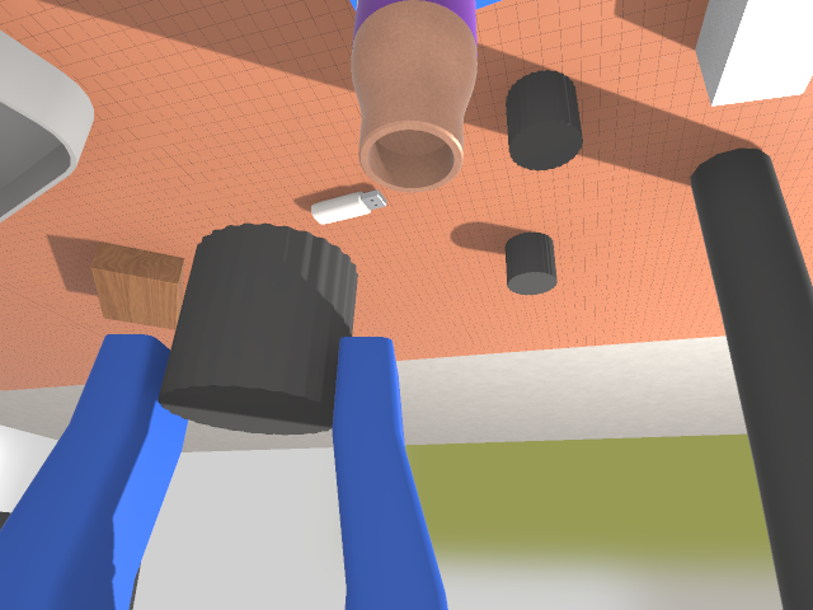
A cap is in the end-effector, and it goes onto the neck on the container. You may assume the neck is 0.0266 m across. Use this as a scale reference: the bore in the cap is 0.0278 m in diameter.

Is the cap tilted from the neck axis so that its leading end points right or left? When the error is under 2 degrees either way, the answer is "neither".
neither
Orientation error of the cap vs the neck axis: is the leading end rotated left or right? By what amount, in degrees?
Right, 1 degree
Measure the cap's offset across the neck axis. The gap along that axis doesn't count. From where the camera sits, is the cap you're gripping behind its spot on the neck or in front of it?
In front
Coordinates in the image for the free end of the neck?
(410, 161)
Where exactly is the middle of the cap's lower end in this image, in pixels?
(278, 268)
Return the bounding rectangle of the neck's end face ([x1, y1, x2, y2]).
[360, 123, 461, 192]
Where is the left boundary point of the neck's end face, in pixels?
(360, 154)
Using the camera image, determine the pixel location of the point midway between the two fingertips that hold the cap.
(262, 358)
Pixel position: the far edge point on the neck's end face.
(403, 192)
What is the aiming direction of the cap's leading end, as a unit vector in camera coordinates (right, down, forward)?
[0.04, -0.89, 0.44]
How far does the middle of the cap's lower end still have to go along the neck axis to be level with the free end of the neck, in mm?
36.1 mm
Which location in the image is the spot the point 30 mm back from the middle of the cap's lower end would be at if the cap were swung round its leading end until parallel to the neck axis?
(257, 406)
